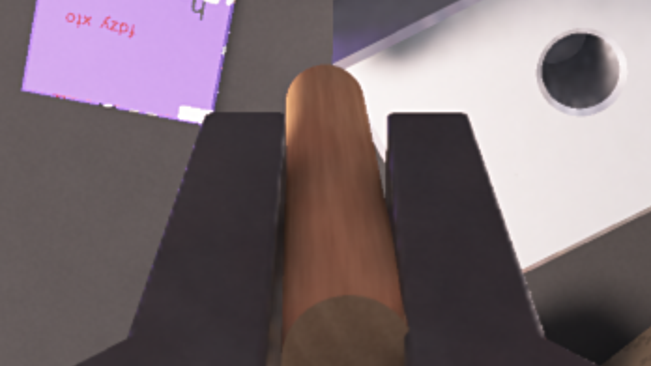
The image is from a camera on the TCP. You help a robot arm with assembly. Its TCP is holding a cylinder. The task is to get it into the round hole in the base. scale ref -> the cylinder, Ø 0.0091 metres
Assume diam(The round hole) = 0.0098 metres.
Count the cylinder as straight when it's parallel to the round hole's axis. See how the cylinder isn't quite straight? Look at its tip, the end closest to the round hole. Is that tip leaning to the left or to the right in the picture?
Left
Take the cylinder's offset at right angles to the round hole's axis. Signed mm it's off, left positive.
30.2 mm
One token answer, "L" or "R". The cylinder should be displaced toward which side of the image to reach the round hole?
R
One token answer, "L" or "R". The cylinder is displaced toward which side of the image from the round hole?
L
